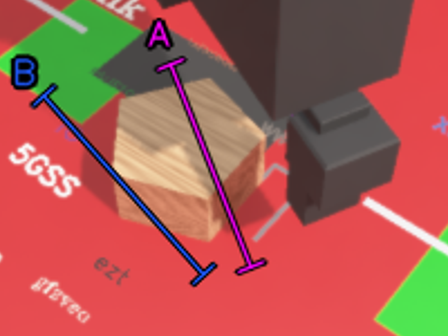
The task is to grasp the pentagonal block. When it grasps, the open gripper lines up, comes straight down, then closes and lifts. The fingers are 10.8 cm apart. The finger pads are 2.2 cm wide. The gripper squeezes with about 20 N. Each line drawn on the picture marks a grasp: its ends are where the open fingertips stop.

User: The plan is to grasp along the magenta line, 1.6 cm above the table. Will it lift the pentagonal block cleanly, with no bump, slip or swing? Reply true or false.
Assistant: true
